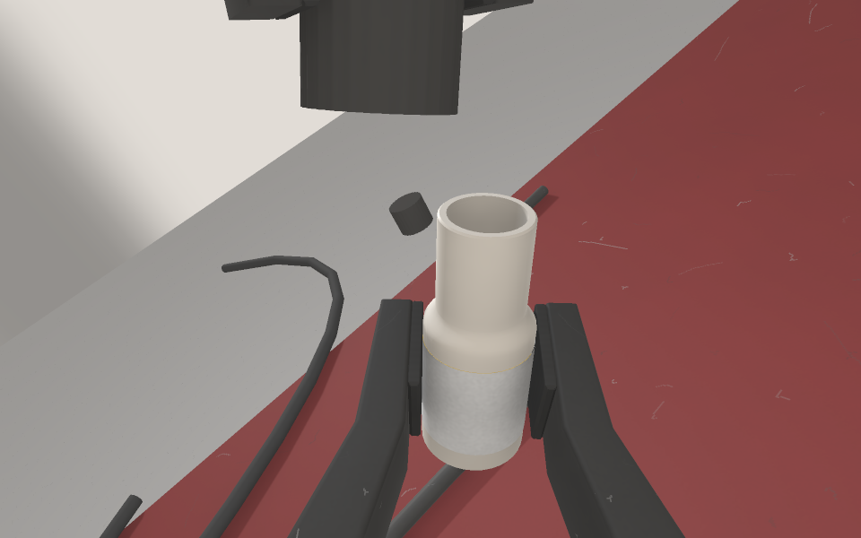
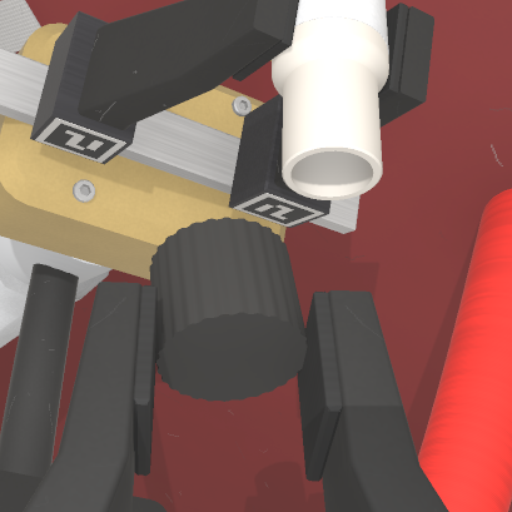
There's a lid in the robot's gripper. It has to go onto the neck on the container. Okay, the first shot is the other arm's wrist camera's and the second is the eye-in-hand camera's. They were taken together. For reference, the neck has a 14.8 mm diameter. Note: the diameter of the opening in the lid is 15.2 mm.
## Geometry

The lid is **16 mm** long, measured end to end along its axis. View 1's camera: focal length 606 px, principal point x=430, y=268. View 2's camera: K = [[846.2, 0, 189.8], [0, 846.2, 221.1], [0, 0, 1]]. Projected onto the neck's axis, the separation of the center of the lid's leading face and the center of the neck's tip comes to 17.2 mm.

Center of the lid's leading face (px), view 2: x=219, y=266
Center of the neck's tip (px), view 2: x=331, y=174
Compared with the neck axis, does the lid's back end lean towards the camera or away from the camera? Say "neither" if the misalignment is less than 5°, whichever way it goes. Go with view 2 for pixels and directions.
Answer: Towards
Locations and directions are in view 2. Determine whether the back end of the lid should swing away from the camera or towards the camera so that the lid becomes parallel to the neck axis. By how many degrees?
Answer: Away, 12°
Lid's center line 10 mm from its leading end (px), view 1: x=382, y=23
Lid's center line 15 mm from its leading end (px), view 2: x=232, y=356
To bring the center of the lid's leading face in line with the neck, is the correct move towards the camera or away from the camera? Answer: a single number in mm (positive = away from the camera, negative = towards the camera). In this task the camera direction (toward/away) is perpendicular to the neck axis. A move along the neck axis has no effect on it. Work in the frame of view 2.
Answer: 2.6
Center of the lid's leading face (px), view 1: x=380, y=109
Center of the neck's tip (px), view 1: x=487, y=213
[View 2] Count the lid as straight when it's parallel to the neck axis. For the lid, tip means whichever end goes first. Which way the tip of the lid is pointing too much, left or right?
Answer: It points too much to the left.
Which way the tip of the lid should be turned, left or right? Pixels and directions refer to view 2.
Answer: It should be turned to the right.
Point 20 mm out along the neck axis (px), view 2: x=334, y=295
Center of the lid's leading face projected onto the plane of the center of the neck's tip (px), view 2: x=225, y=163
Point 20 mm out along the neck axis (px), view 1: x=497, y=75
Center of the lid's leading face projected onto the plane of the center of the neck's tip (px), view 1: x=383, y=231
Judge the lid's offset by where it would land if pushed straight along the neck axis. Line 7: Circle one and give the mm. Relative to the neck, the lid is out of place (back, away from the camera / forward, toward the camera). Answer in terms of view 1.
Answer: Forward, toward the camera, 6.2 mm
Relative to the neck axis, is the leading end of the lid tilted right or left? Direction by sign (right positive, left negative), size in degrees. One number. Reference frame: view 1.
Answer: -2
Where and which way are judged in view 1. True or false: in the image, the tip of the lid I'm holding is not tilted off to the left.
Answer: False
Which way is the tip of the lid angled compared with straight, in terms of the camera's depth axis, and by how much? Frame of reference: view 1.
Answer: Toward the camera, 16°
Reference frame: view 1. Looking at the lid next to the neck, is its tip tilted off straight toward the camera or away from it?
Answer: Its tip is tilted off toward the camera.
